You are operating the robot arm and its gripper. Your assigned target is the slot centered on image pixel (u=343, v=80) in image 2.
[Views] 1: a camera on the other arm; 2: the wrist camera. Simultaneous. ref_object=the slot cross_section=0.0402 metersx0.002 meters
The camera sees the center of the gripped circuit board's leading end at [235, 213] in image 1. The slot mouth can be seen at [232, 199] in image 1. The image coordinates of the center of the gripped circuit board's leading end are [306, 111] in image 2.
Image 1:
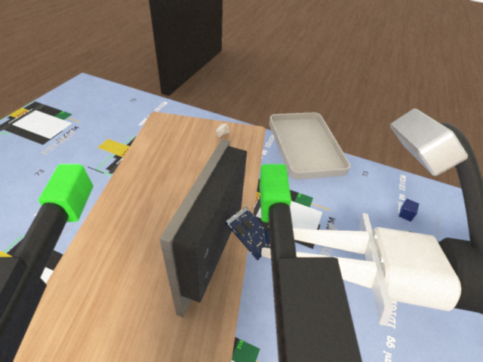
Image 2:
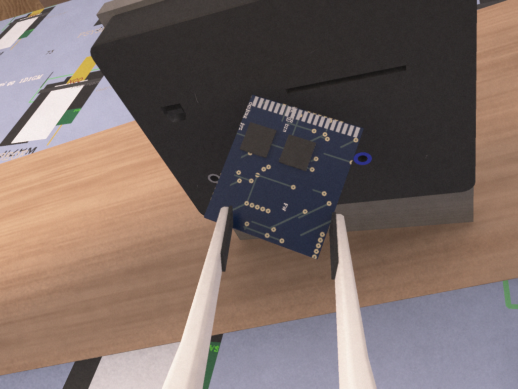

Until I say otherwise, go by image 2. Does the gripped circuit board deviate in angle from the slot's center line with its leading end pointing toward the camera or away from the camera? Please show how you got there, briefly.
If it were straight, the gripped circuit board would be seen about 40° from end-on
It's seen about 70° from end-on
Its tail end leans 70 - 40 = 30° away from the camera, so its leading end points toward the camera
Answer: Toward
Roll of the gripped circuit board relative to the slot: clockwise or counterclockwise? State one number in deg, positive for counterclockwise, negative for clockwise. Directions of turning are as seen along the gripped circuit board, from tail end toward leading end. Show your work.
Across its leading end, its midline runs from [252, 95] to [363, 128]
Matched to the slot, that would run from [258, 103] to [361, 120]
So it's rolled about 19° clockwise
Answer: -19
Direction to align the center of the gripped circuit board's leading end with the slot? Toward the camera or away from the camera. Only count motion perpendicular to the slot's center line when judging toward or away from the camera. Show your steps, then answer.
Image 2: leading end at [306, 111], slot at [343, 80]
Image 1: leading end at [235, 213], slot at [232, 199]
Let g be the gap along the axis, d the offset away from image 2's camera, and s the offset to the right in image 2
s ≈ -11.3 mm
In image 2 it looks 10.2 mm out along the axis: 0.59 g + 0.81 d + 0.05 s = 10.2
In image 1 it looks 7.2 mm out along the axis: 0.98 g + 0.11 d + 0.16 s = 7.2
Solving: g = 8.4 mm, d = 7.2 mm
Answer: Toward
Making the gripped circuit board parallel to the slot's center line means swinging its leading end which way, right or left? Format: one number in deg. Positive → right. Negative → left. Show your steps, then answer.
Leading end at [306, 111]
30 mm back along its center line: [276, 193]
If it were straight, that would be at [298, 177]
The difference has a component of 24.4 px left
At about 3.19 px/mm, that's 24.4 / 3.19 = 7.6 mm
Its tail end leans asin(7.6 / 30) = 15° that way, so its leading end points right
Answer: -15
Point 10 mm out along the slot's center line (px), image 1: [241, 202]
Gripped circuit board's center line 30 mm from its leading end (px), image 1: [256, 237]
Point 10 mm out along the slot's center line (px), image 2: [342, 99]
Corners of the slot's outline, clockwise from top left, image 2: [285, 89], [405, 65], [406, 70], [287, 93]
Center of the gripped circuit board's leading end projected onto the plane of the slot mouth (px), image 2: [308, 95]
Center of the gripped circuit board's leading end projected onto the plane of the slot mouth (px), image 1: [227, 211]
